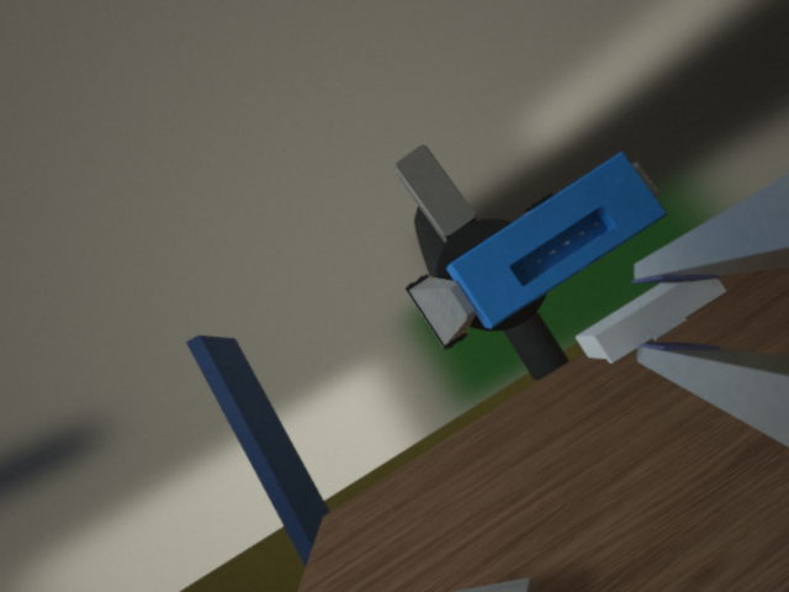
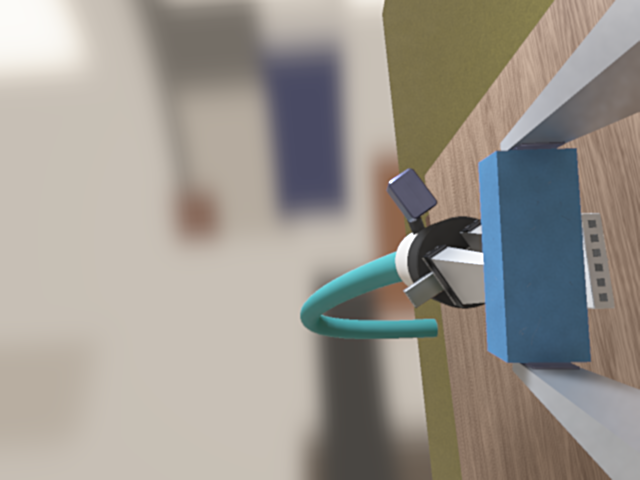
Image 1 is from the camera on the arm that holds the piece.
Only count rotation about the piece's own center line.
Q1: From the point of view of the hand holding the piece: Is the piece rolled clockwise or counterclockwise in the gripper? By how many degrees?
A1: counterclockwise, 31°

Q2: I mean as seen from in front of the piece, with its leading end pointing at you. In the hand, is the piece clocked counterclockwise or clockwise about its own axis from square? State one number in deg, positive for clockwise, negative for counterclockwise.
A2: +31
